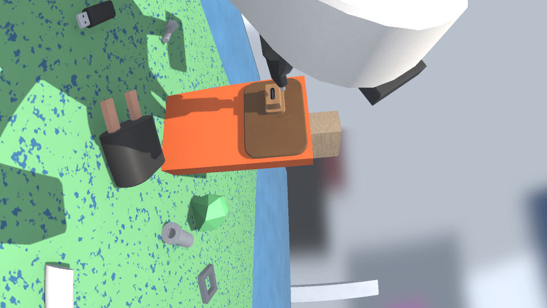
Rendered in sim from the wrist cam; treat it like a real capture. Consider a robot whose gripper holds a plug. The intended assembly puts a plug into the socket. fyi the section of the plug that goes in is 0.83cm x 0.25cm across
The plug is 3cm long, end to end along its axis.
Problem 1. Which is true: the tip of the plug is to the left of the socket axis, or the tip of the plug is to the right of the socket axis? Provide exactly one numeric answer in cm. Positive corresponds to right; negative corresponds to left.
0.64
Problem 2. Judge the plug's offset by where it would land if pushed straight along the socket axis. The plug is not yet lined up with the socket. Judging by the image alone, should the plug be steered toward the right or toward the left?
Toward the left
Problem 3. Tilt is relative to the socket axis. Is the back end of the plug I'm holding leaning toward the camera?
No.
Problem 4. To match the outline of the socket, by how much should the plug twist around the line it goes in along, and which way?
Clockwise, 31°.
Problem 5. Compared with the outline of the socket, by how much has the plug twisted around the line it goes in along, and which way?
Anticlockwise, 31°.
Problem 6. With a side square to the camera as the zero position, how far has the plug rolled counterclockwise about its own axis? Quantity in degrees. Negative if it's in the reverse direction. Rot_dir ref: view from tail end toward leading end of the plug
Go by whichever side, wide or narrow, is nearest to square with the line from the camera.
23
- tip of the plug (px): [280, 86]
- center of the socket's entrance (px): [272, 93]
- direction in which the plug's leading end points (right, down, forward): [0.15, 0.28, 0.95]
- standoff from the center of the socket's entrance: 0.67 cm
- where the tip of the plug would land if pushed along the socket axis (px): [282, 91]
